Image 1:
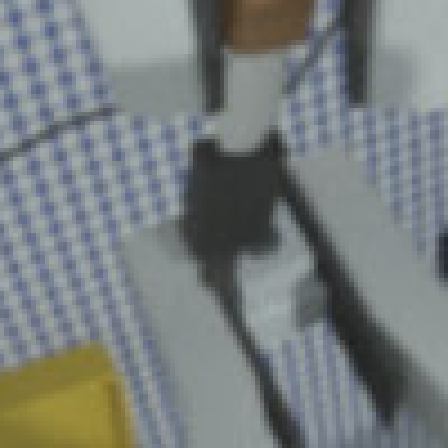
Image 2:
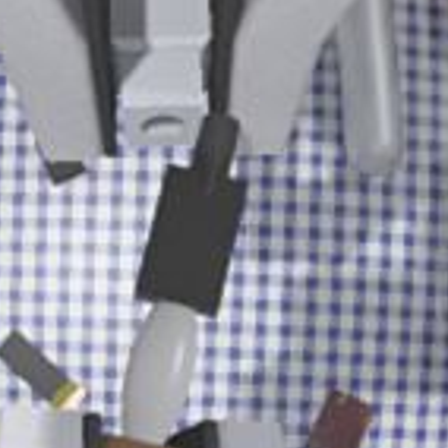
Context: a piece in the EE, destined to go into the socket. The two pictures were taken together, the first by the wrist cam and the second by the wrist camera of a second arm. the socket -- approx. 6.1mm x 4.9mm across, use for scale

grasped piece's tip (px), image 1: (216, 277)
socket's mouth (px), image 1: (260, 240)
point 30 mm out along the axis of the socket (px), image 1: (249, 130)
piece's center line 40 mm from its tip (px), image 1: (257, 57)
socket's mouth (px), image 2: (163, 127)
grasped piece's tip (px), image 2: (221, 120)
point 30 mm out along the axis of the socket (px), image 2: (169, 335)
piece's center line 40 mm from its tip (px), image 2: (149, 412)
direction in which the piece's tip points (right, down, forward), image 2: [0.24, -0.97, 0.07]
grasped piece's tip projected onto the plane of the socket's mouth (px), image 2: (221, 115)
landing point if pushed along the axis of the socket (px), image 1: (217, 280)
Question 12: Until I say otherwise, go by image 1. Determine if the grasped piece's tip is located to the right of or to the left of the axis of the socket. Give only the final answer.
left
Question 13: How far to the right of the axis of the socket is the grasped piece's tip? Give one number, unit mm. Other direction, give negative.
-7
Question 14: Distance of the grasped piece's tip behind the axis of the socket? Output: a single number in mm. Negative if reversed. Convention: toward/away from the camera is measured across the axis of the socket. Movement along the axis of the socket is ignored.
-5
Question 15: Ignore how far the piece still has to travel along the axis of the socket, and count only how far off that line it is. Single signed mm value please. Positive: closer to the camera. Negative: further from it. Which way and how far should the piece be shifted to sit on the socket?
-5
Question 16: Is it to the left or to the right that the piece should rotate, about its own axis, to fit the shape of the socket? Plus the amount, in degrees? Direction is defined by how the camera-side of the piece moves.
Unclear from this view: probably between 13.0° left and 17.0° right. A closer look or another angle would help.
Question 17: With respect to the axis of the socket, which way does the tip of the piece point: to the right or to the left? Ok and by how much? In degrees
left, 12.0°
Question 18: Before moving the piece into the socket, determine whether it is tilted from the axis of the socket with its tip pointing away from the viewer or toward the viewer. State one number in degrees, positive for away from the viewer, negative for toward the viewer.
-13.0
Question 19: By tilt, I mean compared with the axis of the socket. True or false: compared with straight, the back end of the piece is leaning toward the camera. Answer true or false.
false
